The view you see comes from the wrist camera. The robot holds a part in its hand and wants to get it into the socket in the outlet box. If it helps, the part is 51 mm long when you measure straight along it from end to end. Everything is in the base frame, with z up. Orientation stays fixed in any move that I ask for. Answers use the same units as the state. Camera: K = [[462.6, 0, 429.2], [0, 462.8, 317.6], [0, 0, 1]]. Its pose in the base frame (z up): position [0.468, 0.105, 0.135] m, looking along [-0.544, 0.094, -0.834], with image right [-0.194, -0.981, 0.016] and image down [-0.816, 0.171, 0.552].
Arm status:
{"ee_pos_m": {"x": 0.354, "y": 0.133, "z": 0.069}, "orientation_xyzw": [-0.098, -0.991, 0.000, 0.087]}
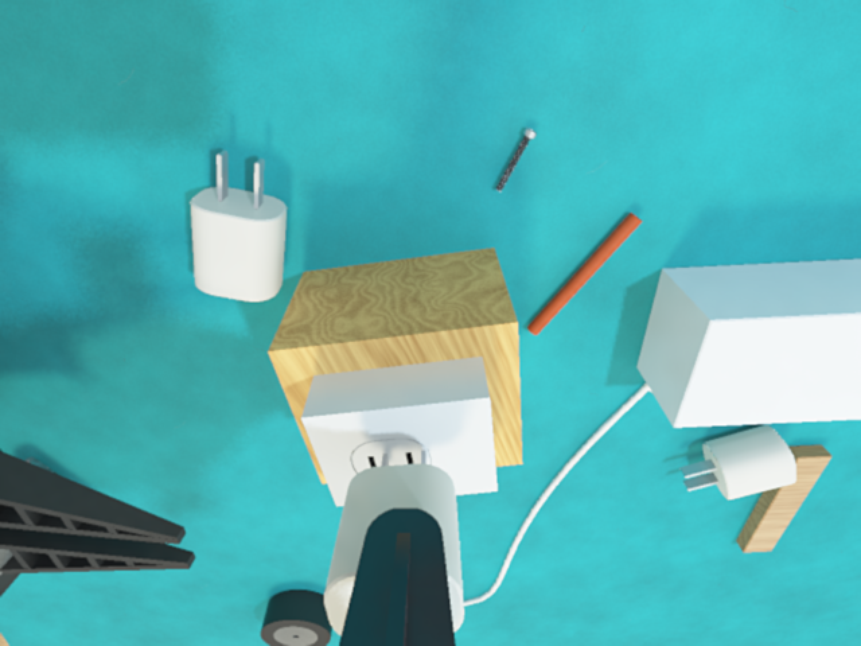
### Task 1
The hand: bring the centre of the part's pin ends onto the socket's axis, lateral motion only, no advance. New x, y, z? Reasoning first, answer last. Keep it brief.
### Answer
Now at {"x": 0.354, "y": 0.133, "z": 0.069}
Move by {"x": -0.001, "y": 0.005, "z": 0.000}
x: 0.354 - 0.001 = 0.353
y: 0.133 + 0.005 = 0.138
z: 0.069 + 0.000 = 0.069
So: {"x": 0.353, "y": 0.138, "z": 0.069}
